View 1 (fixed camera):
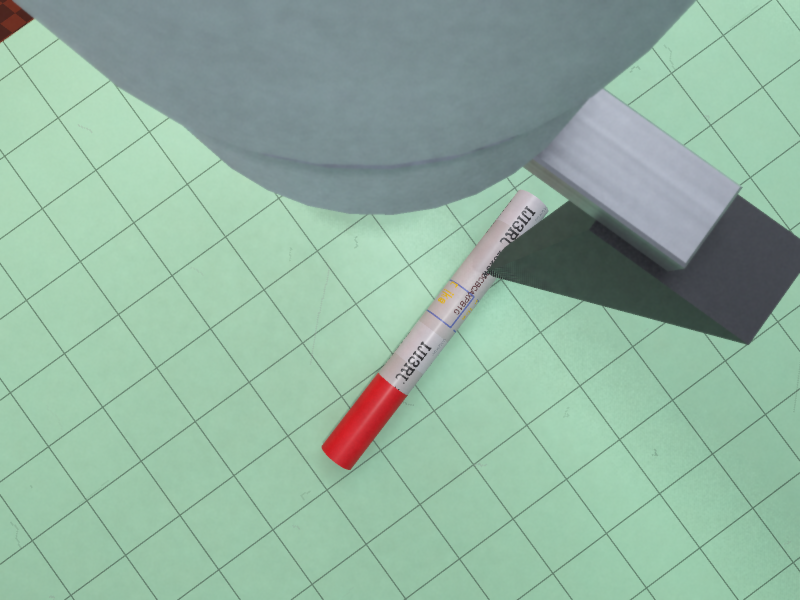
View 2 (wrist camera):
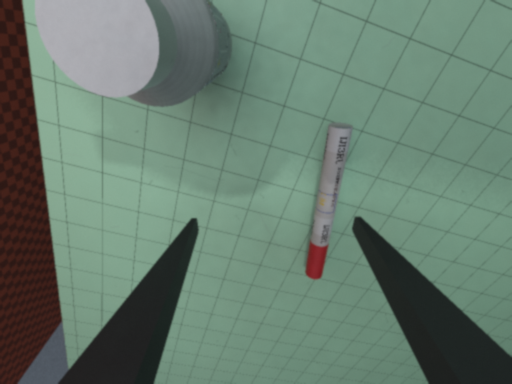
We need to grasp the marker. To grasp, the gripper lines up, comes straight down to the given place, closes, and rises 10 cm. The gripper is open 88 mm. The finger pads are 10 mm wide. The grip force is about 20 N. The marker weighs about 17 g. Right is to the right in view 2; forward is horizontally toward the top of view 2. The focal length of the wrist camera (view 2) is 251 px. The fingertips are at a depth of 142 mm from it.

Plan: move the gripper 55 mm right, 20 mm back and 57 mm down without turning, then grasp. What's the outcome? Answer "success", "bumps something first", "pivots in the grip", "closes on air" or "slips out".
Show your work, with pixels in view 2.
Open fingertips: [283, 200] and [393, 199]
Their height above the table: 5 mm
Way in: clear.
The fingers overlap it by 11 mm from their tips.
Width at the pads: 16 mm
Once gripped, the pads press on it head-on.
Weight: about 17 g
Center of mass: [324, 212], 9 mm horizontally from the middle of where it's gripped
The pads can hold that.
Answer: success

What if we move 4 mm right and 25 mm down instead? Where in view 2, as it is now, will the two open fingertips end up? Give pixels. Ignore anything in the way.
[211, 200] and [346, 199]

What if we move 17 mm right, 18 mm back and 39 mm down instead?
[234, 211] and [354, 210]
